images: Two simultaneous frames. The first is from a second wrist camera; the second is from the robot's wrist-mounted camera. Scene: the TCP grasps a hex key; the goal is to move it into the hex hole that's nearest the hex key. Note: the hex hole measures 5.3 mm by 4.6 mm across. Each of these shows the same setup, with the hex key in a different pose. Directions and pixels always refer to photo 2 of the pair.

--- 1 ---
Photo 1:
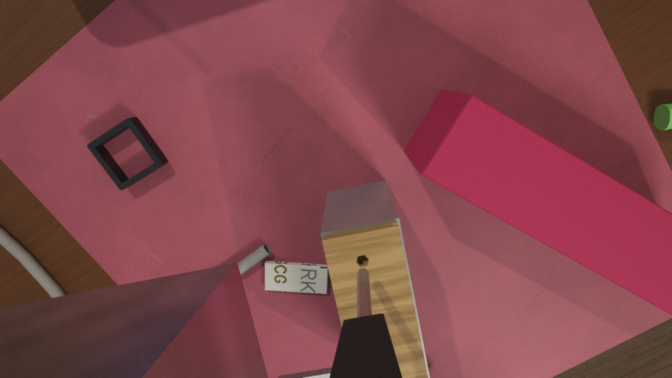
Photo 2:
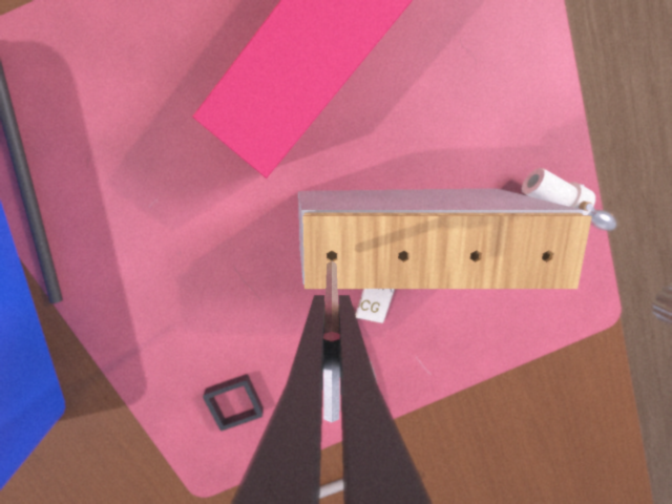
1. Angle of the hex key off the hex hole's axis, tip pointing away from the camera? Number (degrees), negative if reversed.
0.0
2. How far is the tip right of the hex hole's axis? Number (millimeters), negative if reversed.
0
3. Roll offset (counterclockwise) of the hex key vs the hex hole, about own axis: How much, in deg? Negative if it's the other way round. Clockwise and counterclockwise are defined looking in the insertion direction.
0.0
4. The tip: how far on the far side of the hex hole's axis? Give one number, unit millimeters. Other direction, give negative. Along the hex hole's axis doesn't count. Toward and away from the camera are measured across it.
0

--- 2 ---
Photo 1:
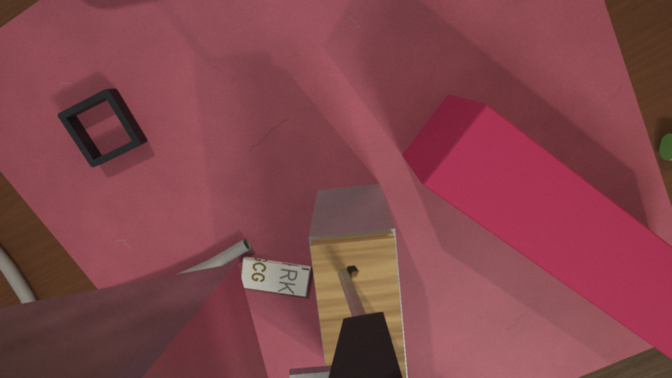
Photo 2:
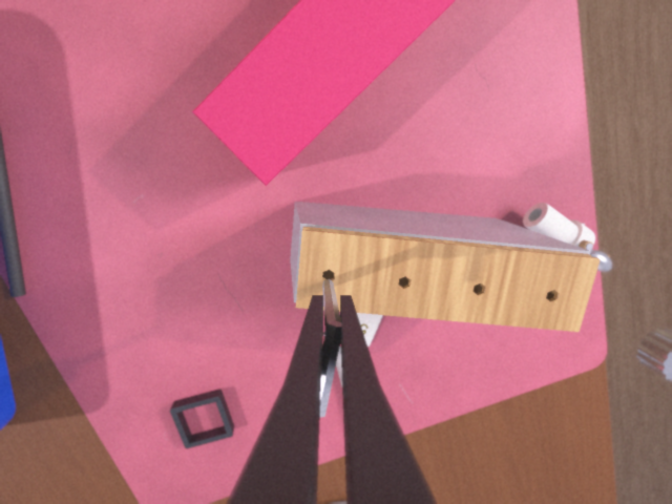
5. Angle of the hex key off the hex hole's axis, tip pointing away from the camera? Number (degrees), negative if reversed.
8.6
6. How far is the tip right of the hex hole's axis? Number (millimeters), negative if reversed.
0
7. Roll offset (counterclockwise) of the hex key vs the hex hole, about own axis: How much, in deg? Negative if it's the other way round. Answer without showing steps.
-6.0
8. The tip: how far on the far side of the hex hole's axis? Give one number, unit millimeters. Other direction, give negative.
3

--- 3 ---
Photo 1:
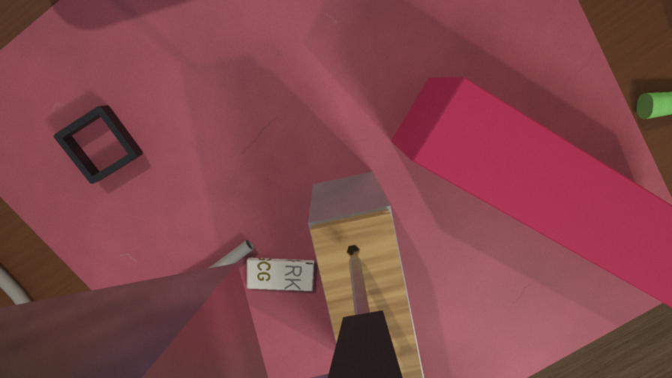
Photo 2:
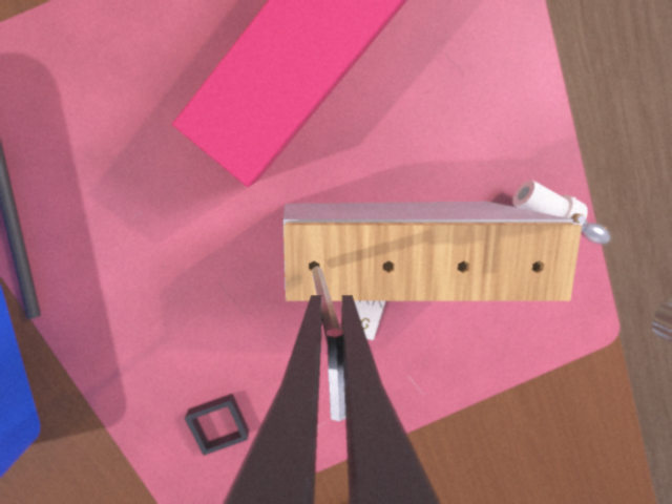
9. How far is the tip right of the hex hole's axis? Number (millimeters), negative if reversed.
1
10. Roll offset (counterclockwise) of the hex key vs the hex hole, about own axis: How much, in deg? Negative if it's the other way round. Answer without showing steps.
2.6

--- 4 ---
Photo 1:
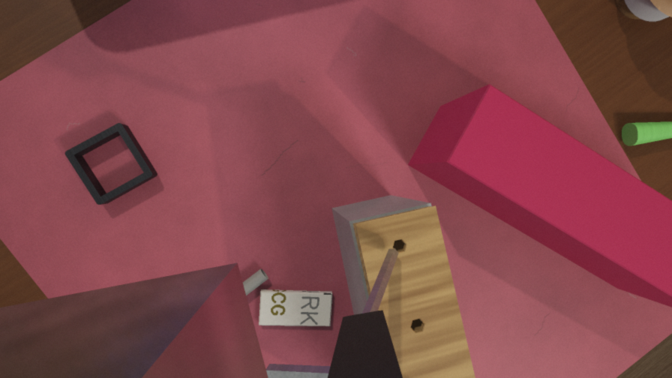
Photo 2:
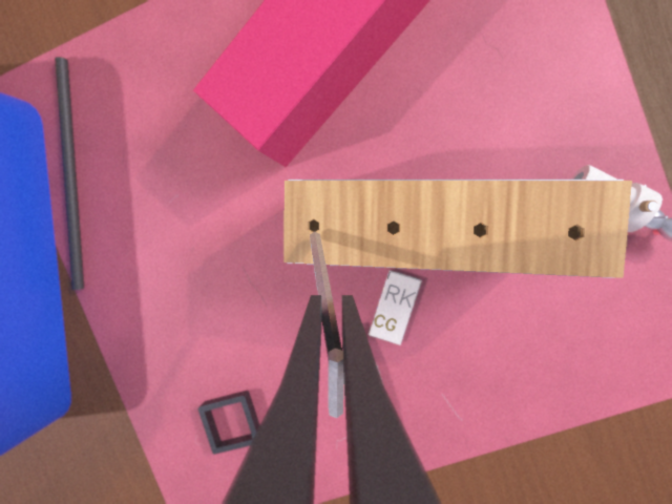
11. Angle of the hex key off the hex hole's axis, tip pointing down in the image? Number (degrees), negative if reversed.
-29.2
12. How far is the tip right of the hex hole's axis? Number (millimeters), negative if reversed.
1
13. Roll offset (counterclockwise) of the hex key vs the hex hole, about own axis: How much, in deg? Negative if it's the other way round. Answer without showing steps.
0.0
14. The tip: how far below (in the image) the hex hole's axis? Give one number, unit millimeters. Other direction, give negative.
4

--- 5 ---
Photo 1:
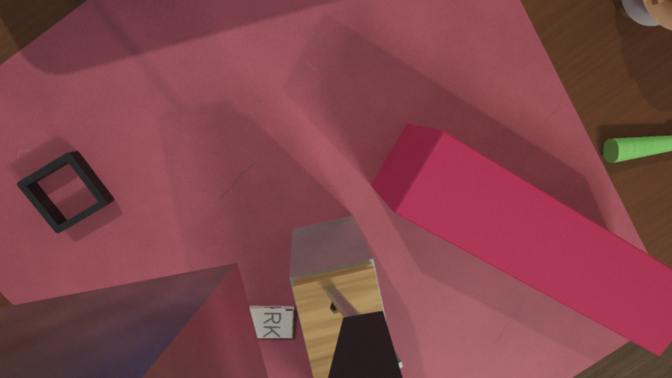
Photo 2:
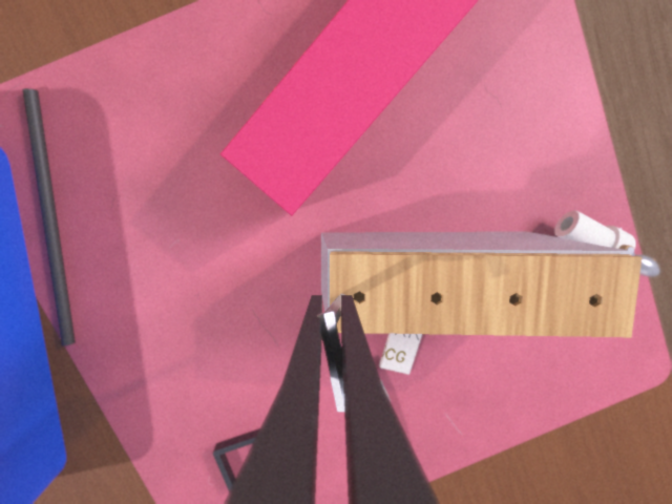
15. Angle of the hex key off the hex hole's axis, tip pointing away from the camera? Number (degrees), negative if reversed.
10.6
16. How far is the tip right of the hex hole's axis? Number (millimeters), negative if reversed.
-6
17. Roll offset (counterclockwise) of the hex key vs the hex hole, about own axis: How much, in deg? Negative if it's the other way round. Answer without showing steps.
13.1
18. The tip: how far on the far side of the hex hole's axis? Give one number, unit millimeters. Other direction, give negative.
0

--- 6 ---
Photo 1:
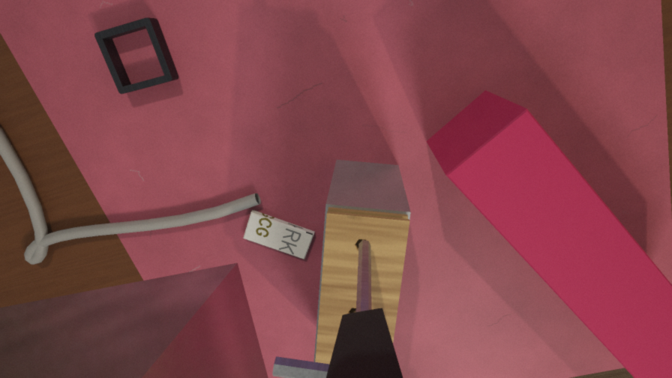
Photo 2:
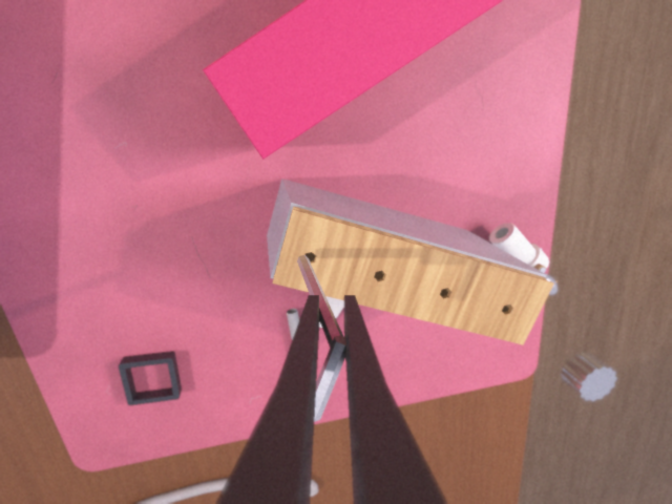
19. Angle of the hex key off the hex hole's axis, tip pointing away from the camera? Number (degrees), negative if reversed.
-2.9
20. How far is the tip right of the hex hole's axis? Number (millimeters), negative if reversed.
-3
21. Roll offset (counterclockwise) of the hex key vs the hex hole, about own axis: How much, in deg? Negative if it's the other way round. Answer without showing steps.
-2.4
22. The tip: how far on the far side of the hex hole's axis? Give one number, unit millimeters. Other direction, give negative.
-2
